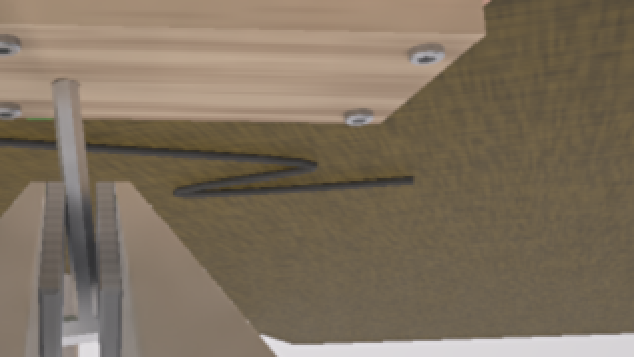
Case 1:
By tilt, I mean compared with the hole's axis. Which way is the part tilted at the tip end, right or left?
Left

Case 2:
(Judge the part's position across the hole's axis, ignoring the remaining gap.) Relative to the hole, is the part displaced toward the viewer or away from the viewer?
Toward the viewer
